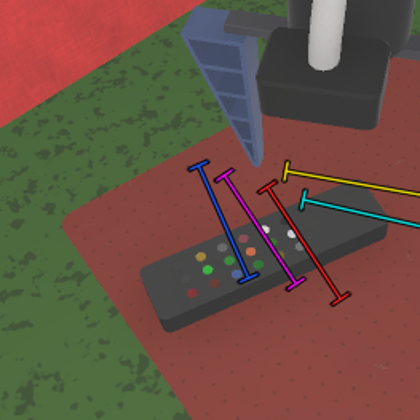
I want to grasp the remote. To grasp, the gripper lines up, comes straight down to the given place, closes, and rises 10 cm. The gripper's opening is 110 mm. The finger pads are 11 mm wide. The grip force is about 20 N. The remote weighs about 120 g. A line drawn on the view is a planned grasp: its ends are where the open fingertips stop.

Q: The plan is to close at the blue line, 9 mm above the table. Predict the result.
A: A finger hits the remote on the way in.
